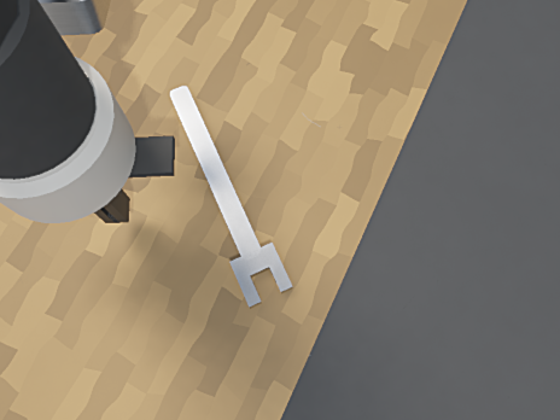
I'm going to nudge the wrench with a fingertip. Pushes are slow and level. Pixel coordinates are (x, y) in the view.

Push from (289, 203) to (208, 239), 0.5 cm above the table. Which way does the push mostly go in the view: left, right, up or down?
left

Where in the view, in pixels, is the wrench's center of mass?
(225, 196)

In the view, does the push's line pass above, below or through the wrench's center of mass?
Below it

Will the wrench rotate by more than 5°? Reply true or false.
true
